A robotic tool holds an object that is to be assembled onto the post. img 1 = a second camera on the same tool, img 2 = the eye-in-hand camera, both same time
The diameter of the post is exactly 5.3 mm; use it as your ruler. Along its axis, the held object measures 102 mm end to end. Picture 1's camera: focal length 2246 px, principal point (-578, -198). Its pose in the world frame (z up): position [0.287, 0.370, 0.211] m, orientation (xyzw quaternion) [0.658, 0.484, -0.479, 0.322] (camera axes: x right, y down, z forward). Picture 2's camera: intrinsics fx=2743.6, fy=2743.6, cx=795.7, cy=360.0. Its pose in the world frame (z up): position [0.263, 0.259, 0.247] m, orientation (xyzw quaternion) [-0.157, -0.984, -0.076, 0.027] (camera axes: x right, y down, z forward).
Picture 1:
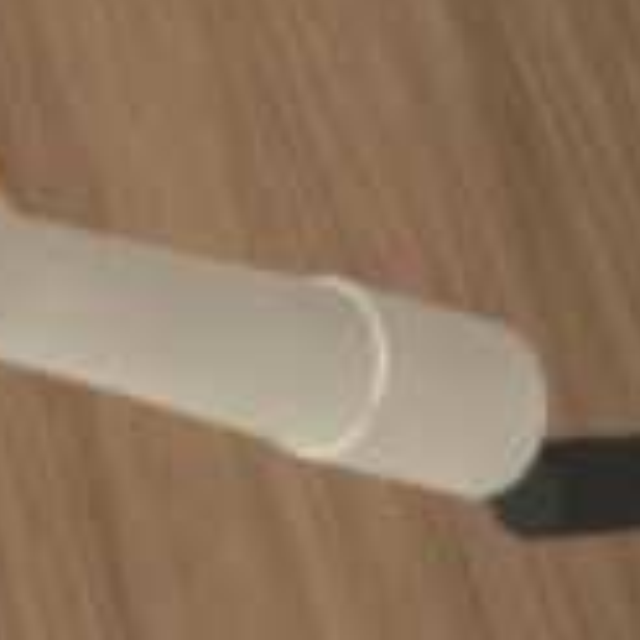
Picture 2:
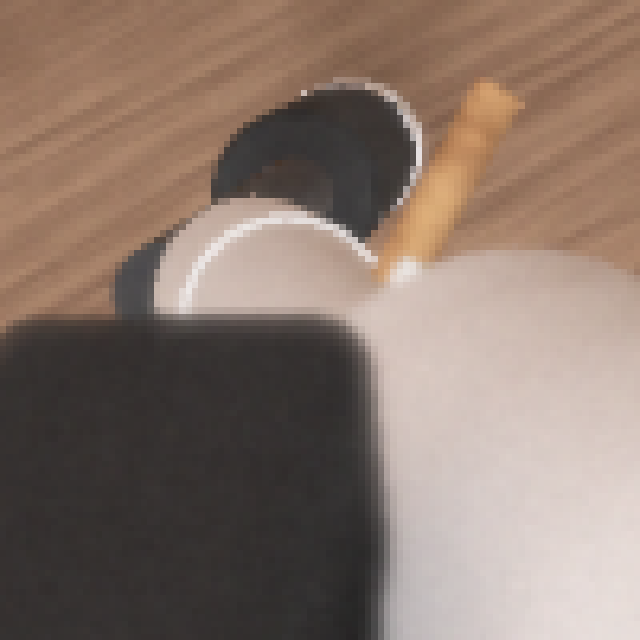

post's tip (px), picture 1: (521, 491)
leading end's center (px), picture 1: (479, 408)
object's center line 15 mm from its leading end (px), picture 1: (262, 352)
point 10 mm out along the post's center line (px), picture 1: (376, 503)
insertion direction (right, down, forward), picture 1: [0.94, 0.04, 0.33]
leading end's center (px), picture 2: (254, 294)
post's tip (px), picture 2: (166, 295)
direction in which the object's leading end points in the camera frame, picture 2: [-0.32, -0.13, 0.94]
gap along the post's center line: 2.7 mm
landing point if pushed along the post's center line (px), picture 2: (260, 288)
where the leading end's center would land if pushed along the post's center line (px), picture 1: (518, 406)

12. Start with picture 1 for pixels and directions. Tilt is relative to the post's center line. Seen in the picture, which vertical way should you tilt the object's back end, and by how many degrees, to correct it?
Down, 14°
